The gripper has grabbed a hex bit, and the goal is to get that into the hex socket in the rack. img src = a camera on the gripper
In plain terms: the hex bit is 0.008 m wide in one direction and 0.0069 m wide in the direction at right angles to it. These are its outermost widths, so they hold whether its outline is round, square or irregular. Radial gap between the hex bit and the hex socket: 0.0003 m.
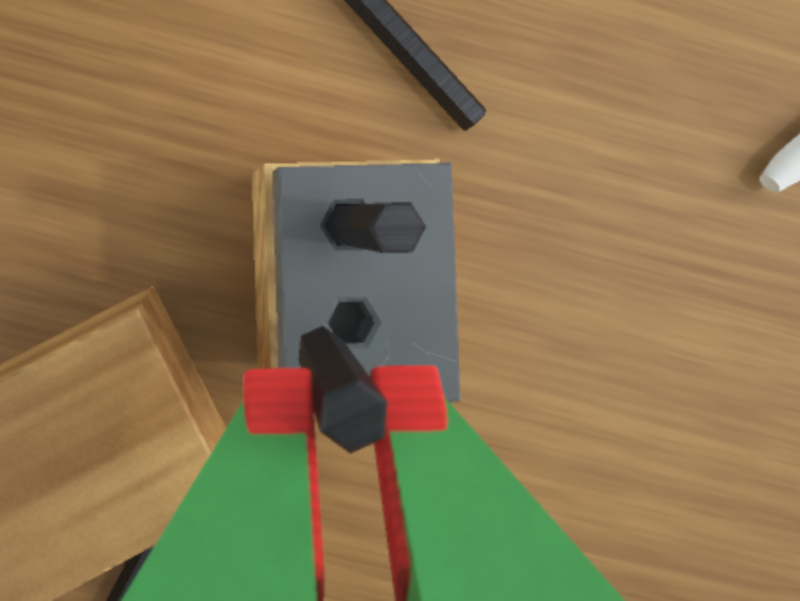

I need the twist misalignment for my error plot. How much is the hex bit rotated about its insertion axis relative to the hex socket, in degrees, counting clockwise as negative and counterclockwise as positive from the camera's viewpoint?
22°
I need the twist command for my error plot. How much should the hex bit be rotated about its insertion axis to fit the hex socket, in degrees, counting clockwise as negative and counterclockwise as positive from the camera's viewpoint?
-22°
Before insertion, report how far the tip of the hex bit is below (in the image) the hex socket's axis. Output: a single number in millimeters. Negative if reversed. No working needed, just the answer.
2.5
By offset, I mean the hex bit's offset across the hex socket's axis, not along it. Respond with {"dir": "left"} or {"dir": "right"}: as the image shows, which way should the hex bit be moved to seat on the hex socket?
{"dir": "right"}
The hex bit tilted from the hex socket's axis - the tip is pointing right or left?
Right
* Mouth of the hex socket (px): (352, 323)
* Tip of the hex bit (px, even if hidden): (320, 349)
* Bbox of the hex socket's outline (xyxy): [329, 301, 374, 344]
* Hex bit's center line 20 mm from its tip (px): (331, 371)
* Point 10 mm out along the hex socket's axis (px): (363, 330)
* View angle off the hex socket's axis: 13°
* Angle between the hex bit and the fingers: 38°
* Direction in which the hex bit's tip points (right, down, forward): [0.00, 0.04, 1.00]
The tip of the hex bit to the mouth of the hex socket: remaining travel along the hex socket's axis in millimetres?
Hard to tell when looking along the axis: roughly 8 to 24 mm. A look from the side would help.
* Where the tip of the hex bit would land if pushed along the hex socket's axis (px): (309, 337)
